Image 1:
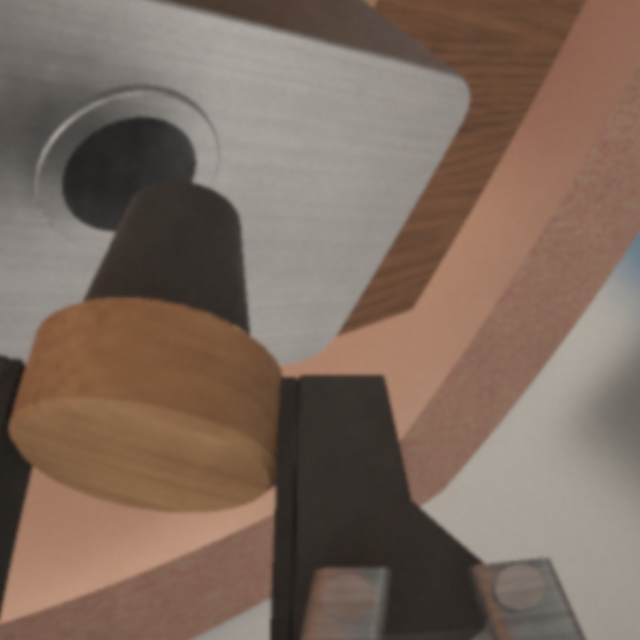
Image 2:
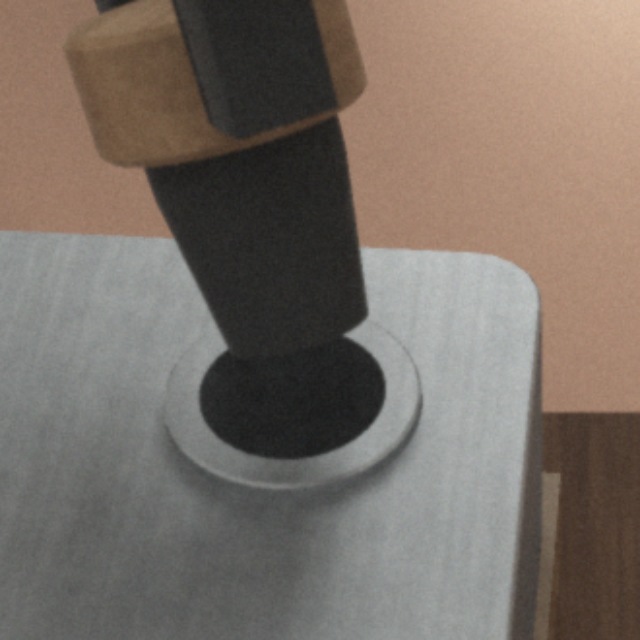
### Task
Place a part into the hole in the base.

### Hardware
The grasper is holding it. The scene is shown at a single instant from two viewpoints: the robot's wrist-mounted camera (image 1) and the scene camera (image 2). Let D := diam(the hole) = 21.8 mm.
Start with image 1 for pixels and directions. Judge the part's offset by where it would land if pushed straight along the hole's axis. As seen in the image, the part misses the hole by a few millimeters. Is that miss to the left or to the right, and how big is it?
To the right, 4.0 mm

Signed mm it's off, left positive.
-4.0 mm

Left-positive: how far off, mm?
-4.0 mm

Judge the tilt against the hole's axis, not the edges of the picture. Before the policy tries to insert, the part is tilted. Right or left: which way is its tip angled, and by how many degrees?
Right, 29 degrees

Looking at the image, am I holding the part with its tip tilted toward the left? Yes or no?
No
